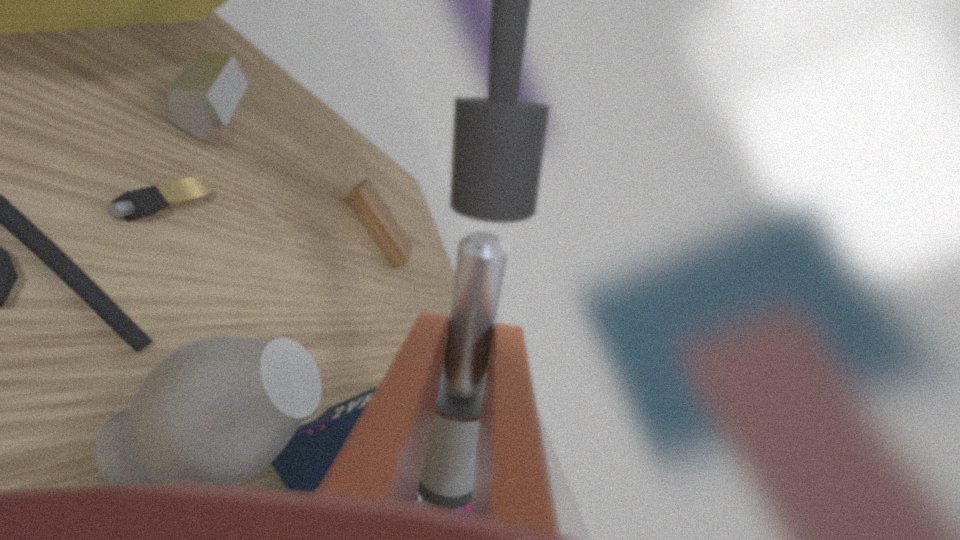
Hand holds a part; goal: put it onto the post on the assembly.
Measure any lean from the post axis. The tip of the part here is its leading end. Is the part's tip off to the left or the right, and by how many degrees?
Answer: The right, 4°
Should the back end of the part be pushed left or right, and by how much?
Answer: Right, 4°
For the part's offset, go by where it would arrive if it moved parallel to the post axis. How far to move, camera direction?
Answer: 1.4 mm away from the camera.
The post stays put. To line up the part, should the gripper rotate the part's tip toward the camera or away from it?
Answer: Rotate the tip 3° away from the camera.
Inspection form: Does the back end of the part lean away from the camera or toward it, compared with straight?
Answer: The back end leans 3° away from the camera.
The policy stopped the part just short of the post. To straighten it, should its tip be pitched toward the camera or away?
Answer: Its tip should be pitched away from the camera.
